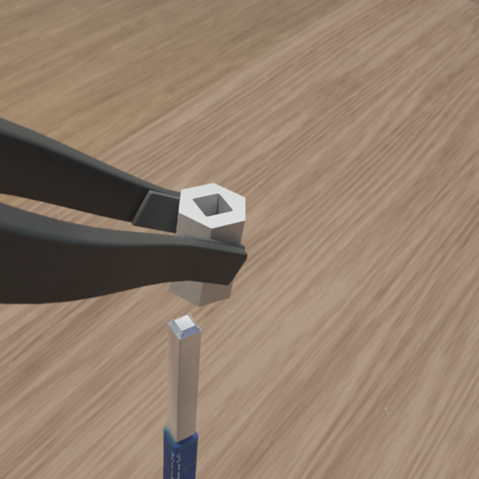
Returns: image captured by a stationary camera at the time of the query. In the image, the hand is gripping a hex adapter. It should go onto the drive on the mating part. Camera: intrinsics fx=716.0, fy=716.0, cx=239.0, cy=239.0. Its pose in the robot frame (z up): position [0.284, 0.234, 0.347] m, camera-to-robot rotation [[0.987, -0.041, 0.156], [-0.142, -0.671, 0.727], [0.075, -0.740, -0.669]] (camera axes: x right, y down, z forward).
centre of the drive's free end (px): (184, 322)
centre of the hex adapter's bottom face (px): (200, 283)
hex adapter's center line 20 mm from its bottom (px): (207, 238)
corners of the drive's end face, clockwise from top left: (170, 319), (188, 312), (199, 326), (180, 334)
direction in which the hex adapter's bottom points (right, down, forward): [-0.15, 0.77, 0.63]
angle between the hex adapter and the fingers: 65 degrees
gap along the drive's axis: 22 mm
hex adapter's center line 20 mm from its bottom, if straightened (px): (202, 240)
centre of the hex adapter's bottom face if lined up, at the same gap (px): (186, 279)
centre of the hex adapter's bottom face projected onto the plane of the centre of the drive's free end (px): (197, 326)
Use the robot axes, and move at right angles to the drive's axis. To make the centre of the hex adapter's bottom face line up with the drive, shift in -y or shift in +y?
+y
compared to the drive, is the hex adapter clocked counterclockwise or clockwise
clockwise
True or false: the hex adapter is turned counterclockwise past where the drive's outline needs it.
False
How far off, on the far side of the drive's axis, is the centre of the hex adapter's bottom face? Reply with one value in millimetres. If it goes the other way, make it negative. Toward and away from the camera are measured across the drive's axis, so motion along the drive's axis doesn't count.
-1
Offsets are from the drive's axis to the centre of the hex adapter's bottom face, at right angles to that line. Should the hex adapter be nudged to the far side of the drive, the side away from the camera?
Yes
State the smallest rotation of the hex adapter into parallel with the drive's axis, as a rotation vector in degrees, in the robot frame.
[2, -5, 0]
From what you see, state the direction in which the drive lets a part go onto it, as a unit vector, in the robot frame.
[0.00, 0.00, -1.00]
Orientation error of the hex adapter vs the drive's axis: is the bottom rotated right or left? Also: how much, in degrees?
4 degrees left
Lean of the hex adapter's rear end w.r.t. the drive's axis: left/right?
right
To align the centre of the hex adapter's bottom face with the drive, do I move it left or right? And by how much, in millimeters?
5 mm left
